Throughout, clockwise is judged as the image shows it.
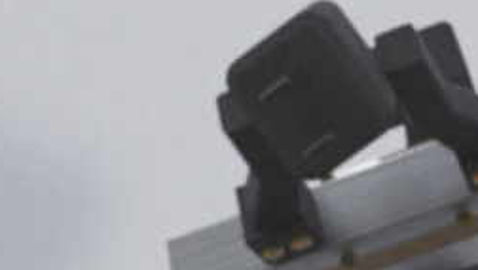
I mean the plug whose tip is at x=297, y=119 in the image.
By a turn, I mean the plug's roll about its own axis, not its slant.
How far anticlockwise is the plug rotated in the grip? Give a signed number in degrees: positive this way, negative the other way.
15.5
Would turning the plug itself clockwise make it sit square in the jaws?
Yes
